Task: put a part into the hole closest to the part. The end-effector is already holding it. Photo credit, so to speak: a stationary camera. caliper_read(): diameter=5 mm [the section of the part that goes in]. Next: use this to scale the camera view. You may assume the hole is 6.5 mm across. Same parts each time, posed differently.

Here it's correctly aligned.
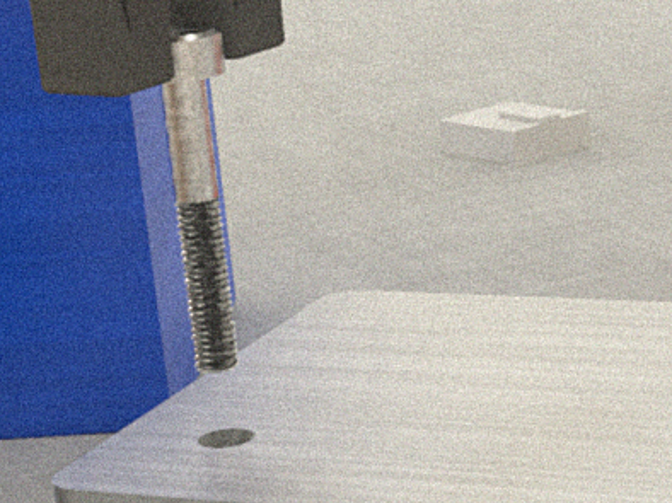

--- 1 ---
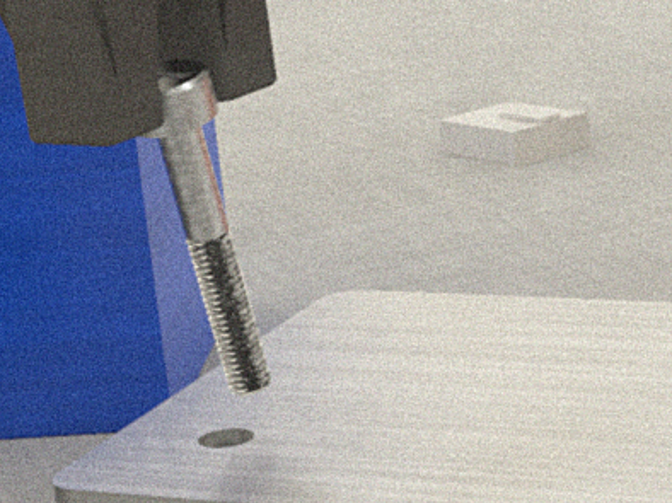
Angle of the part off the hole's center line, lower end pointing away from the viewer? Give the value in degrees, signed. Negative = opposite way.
10

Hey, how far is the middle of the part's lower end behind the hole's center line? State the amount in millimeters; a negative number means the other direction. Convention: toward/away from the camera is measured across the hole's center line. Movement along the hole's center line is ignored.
0.1
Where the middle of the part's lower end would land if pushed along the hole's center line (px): x=256, y=434
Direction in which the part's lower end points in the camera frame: [0.20, 0.85, 0.49]

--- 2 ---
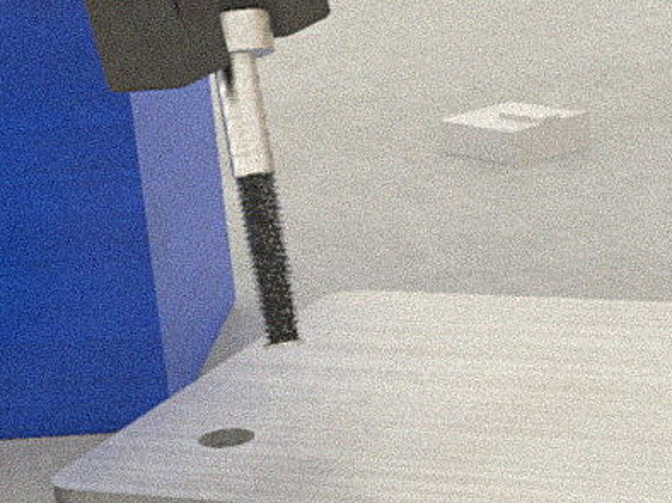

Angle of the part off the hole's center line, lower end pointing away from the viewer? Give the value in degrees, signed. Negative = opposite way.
-19

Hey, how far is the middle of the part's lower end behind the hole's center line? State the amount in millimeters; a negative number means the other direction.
2.3
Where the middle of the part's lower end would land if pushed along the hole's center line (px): x=293, y=423
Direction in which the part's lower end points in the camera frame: [0.17, 0.98, 0.01]

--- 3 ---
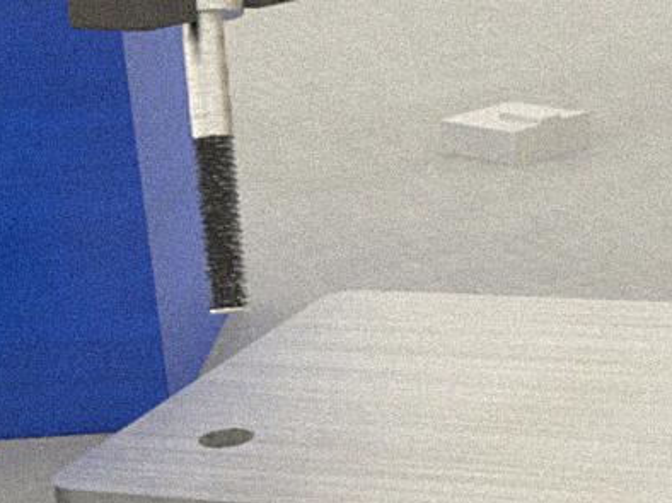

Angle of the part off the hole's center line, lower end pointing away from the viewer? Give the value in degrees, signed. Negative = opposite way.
-19

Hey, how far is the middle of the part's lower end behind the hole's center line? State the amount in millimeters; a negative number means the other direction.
1.0
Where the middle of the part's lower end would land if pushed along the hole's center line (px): x=243, y=433
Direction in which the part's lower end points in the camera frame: [0.10, 1.00, 0.00]

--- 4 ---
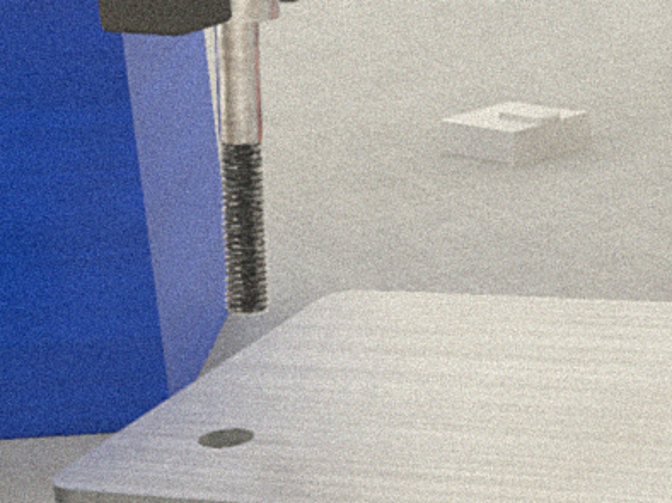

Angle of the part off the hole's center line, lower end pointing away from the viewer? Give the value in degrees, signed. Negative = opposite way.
-1

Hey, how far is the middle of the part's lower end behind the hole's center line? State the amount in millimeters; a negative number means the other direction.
4.8
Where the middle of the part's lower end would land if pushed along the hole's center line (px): x=260, y=420
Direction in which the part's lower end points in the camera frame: [0.01, 0.96, 0.30]

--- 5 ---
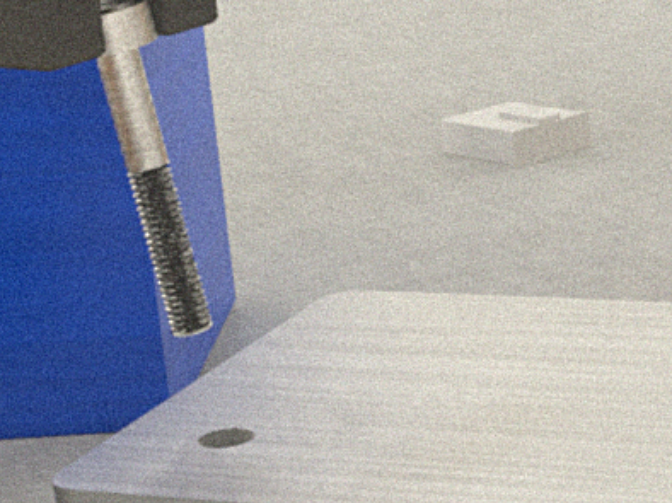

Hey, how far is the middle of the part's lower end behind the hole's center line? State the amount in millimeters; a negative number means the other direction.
6.1
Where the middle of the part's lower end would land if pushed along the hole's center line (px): x=204, y=423
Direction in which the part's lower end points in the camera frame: [0.22, 0.92, 0.32]

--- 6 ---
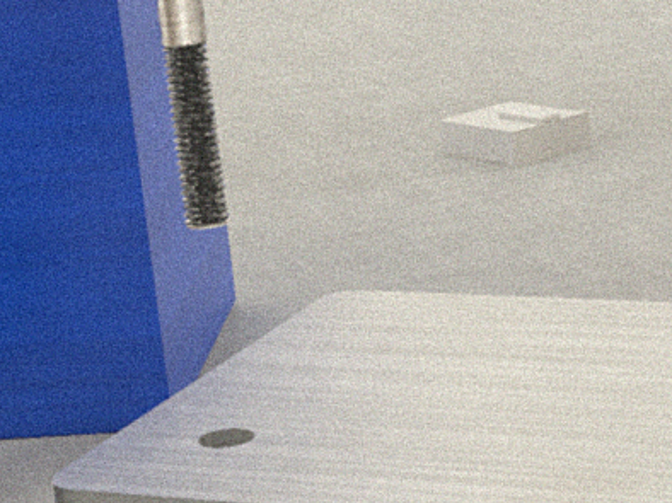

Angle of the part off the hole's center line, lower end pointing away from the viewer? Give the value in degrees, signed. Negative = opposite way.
-3

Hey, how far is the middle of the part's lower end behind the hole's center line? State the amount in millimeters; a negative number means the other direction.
-5.5
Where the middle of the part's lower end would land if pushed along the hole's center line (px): x=235, y=453
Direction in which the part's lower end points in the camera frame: [0.09, 0.96, 0.27]

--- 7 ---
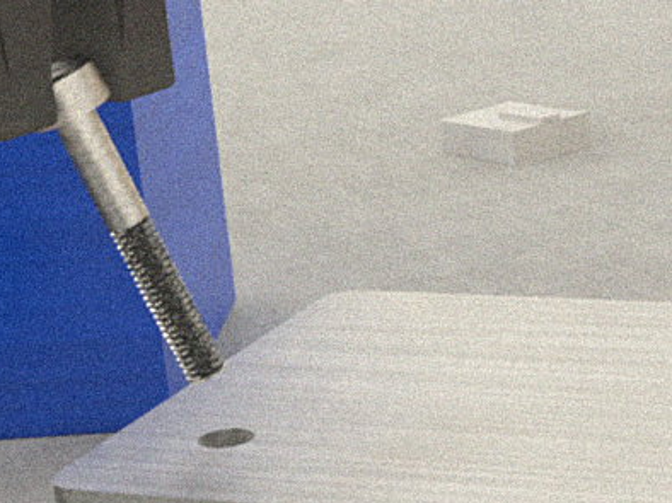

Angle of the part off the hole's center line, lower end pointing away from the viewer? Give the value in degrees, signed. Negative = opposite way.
1

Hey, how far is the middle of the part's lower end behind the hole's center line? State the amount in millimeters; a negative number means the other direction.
0.9
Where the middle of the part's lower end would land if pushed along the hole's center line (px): x=215, y=436
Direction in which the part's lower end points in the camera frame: [0.40, 0.84, 0.35]
